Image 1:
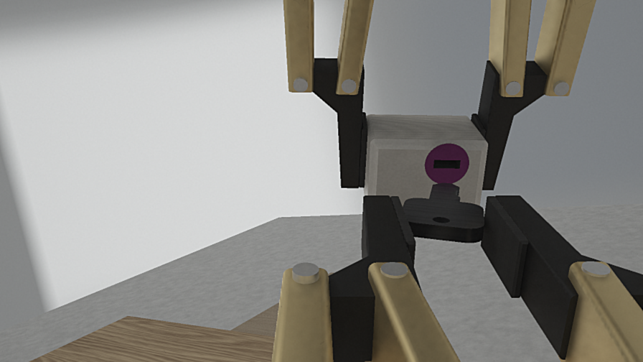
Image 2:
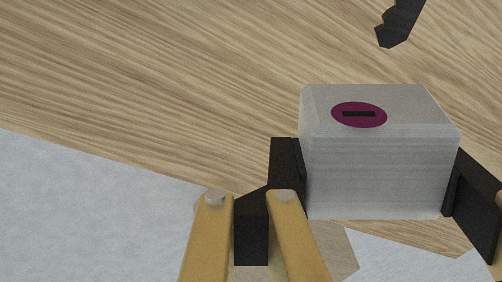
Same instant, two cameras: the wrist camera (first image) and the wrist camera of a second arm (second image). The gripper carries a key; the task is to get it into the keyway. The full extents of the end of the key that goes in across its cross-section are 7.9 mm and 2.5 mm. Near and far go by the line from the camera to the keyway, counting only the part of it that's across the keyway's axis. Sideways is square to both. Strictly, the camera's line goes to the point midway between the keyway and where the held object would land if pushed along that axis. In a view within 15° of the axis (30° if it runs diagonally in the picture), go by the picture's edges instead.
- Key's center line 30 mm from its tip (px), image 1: (441, 221)
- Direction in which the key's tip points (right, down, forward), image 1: [0.25, -0.26, 0.93]
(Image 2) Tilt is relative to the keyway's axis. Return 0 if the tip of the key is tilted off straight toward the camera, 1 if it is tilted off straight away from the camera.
1
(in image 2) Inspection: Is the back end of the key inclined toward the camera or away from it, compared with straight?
The back end is inclined 3° toward the camera.
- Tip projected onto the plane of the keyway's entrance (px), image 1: (436, 163)
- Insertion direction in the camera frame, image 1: [0.01, -0.40, 0.92]
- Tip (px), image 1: (447, 187)
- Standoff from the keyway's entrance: 18.0 mm
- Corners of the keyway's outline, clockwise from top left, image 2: (341, 111), (374, 111), (376, 116), (343, 116)
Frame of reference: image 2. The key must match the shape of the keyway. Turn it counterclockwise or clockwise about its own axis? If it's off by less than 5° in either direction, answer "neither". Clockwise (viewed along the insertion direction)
neither
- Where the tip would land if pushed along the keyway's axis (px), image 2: (372, 114)
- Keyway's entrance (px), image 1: (446, 164)
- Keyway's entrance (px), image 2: (358, 114)
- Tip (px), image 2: (383, 45)
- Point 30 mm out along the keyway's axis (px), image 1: (468, 206)
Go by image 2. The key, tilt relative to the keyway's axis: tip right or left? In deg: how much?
Left, 15°
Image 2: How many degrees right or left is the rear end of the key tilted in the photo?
15° right.
